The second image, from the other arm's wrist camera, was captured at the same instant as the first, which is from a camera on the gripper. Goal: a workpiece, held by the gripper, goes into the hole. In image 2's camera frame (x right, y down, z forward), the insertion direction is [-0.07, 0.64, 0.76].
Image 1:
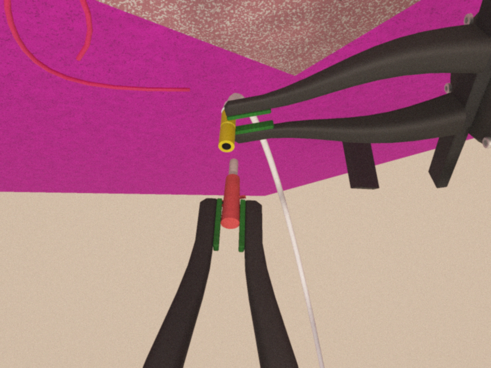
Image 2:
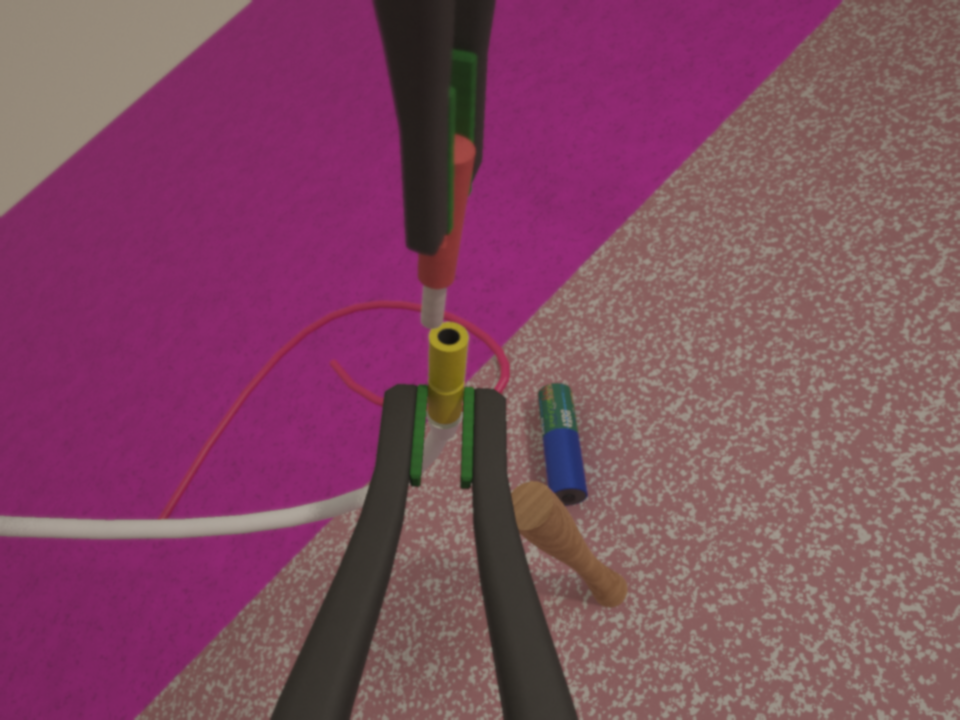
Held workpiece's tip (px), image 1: (233, 161)
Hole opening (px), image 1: (226, 146)
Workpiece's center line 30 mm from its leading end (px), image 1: (230, 216)
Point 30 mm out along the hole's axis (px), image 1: (222, 200)
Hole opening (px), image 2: (448, 336)
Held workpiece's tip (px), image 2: (431, 321)
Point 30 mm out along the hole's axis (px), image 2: (456, 197)
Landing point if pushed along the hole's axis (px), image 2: (431, 348)
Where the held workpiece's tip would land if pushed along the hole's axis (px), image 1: (234, 150)
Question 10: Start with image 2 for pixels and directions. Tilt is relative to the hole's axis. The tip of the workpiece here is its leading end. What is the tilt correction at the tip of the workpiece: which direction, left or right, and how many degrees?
Right, 3°
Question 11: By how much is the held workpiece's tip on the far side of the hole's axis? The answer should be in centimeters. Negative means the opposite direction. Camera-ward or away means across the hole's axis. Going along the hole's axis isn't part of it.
-0.29
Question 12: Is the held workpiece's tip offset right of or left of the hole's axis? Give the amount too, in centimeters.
Left, 0.31 cm
